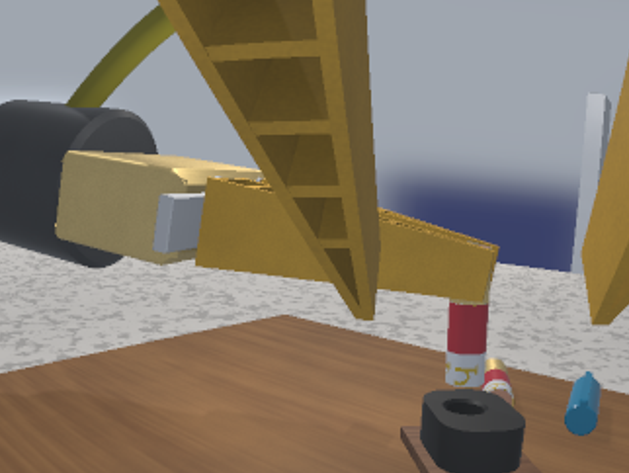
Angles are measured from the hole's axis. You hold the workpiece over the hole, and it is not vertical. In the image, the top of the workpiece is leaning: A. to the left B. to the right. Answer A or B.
A
